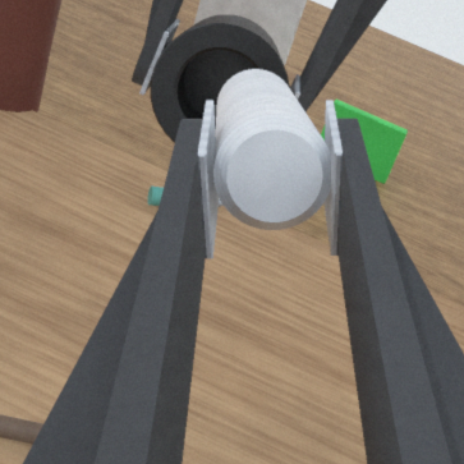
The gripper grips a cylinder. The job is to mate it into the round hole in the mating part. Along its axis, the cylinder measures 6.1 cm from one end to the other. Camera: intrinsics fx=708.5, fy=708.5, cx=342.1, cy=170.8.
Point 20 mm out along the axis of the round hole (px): x=216, y=108
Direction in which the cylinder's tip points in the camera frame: [-0.16, -0.25, 0.96]
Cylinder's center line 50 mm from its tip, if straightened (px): x=257, y=160
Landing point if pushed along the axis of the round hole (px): x=255, y=99
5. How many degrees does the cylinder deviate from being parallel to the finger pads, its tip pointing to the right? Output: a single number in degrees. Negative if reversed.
-4
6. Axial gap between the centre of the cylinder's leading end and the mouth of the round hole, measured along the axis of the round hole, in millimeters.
Can't tell exactly when looking along the axis: probably 7 to 25 mm. A side view would settle it.
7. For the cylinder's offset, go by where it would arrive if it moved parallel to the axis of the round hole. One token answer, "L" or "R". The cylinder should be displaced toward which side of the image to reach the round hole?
L
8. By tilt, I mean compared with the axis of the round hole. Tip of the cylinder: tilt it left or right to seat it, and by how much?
Right by 2°
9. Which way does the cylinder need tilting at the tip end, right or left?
Right
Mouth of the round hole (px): x=220, y=93
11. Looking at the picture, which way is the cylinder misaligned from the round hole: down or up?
Down
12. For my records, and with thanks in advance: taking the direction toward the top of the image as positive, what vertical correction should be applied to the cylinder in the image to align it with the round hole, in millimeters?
+1 mm
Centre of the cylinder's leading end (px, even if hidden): x=255, y=106
